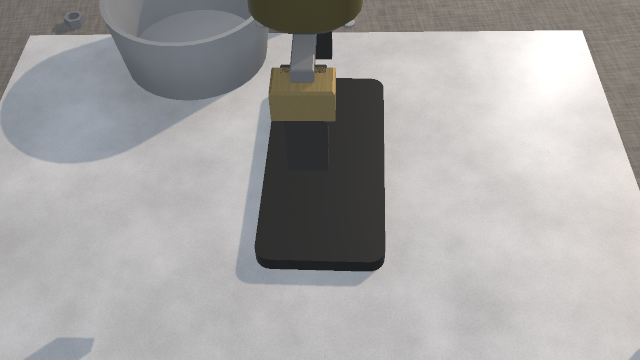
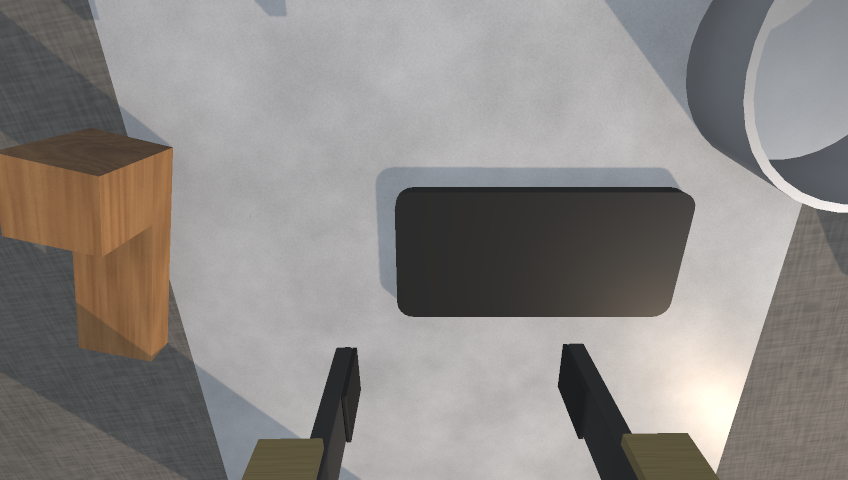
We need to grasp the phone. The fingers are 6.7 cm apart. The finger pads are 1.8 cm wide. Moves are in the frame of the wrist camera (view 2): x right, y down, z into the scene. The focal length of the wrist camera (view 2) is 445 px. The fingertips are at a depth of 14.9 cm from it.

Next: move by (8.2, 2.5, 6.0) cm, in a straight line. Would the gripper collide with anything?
No

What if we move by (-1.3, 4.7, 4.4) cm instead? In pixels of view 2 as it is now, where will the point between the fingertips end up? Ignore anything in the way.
(421, 447)

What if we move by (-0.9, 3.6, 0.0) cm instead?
(431, 474)

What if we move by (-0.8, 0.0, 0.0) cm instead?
(434, 366)

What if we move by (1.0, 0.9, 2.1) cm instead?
(481, 373)

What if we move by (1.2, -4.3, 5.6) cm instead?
(475, 237)

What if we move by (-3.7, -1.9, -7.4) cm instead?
(277, 379)

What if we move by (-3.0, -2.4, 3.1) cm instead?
(379, 285)

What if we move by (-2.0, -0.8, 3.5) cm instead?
(403, 323)
